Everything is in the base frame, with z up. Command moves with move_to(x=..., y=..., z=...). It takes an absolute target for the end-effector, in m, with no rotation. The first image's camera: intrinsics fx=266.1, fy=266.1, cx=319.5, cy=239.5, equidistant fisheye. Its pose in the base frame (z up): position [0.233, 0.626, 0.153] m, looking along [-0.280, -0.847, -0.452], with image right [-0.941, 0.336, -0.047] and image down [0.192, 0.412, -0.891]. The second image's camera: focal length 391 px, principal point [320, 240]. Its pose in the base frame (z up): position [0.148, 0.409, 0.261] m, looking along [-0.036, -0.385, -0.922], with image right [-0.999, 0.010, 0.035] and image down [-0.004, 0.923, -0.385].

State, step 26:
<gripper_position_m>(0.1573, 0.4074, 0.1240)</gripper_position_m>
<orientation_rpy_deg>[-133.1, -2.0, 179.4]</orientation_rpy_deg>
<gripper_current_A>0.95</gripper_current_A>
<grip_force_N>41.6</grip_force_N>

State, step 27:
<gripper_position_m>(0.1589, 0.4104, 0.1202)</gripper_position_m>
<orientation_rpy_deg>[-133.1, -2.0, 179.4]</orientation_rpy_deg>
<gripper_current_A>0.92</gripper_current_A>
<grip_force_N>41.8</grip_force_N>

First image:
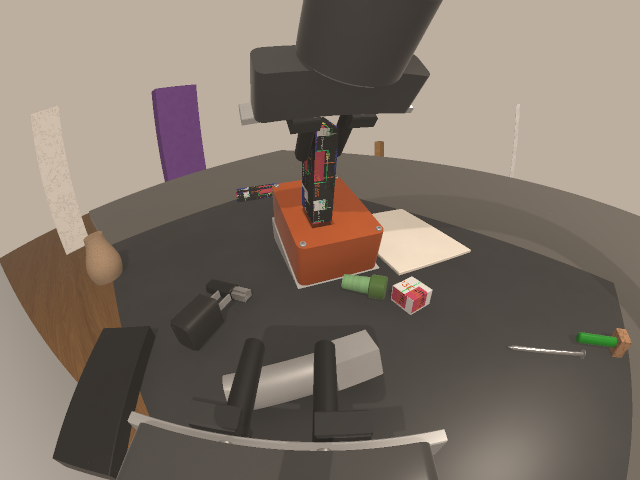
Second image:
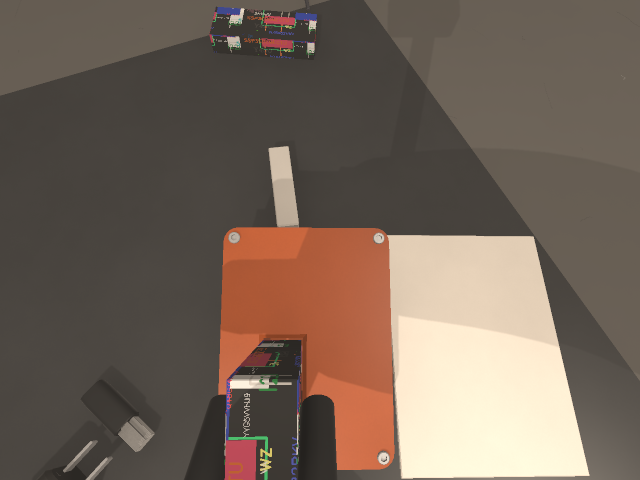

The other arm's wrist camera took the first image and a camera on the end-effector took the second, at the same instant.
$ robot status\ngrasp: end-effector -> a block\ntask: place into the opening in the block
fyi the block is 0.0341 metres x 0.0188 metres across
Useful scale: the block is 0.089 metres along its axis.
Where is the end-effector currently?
(0.1589, 0.4104, 0.1202)
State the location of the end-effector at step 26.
(0.1573, 0.4074, 0.1240)
